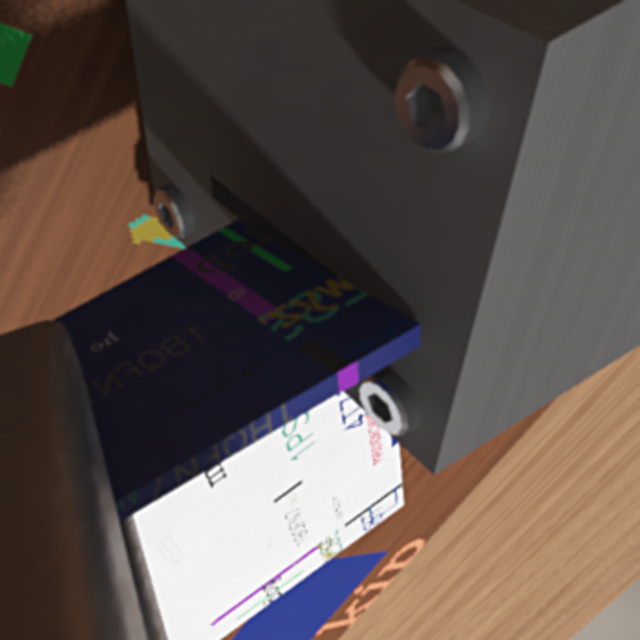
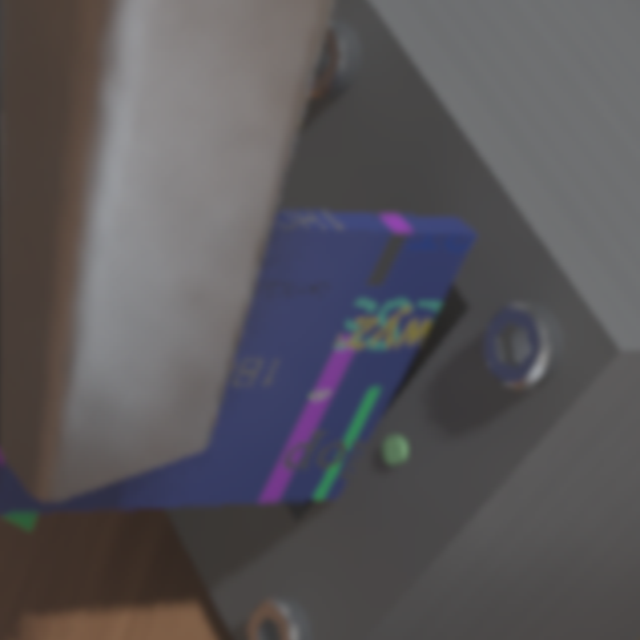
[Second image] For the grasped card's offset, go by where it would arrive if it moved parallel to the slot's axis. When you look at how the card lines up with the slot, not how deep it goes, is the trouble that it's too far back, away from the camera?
No
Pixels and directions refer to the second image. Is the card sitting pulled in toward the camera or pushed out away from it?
Pulled in toward the camera, 3 mm.
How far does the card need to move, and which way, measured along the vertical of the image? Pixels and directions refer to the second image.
3 mm toward the bottom
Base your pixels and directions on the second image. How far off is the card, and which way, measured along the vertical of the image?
3 mm toward the top
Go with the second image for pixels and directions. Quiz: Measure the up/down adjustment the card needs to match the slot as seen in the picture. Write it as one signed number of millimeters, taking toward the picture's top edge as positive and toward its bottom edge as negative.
-3 mm
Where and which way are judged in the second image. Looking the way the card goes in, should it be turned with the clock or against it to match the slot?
With it
